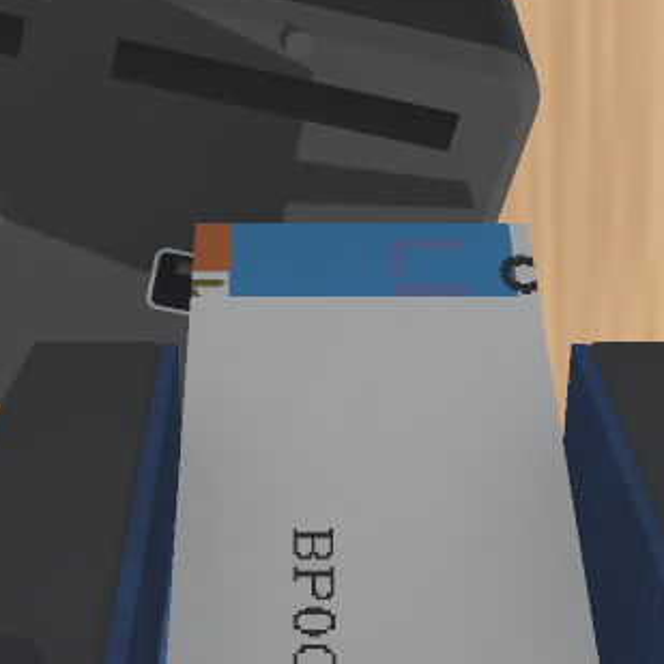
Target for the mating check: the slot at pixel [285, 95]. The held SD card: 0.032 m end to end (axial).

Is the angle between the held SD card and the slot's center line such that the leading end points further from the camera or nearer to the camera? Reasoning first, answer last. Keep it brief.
Leading end at (360, 230)
20 mm back along its center line: (373, 486)
If it were straight, that would be at (366, 417)
The difference has a component of 80.9 px further from the camera
At about 12.58 px/mm, that's 80.9 / 12.58 = 6.4 mm
Its back end leans asin(6.4 / 20) = 19° that way, so its leading end points nearer to the camera
=> Nearer
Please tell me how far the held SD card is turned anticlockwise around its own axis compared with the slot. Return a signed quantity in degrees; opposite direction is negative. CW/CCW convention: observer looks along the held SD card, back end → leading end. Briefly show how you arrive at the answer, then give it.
Across its leading end, its midline runs from (196, 230) to (524, 230)
Matched to the slot, that would run from (198, 207) to (516, 252)
So it's rolled about 13° anticlockwise
=> 13
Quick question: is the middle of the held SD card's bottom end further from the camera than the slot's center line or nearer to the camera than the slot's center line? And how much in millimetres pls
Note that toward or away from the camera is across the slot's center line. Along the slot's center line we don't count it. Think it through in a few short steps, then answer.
Leading end at (360, 230), slot at (285, 95)
Gap along the axis ≈ 3.0 mm
Pushed straight in, it lands at (360, 208)
Its miss has a component of 111.0 px further from the camera
Scale that way ≈ 11.79 px/mm
Offset = 111.0 / 11.79 = 9.4 mm
=> Further, 9.4 mm
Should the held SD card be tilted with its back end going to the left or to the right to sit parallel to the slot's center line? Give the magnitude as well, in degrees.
Left, 2 degrees
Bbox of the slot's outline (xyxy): [110, 38, 460, 151]
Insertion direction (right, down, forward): [0.03, -0.45, 0.89]
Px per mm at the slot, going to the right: 13.9
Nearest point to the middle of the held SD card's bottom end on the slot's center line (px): (284, 115)
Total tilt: 19 degrees
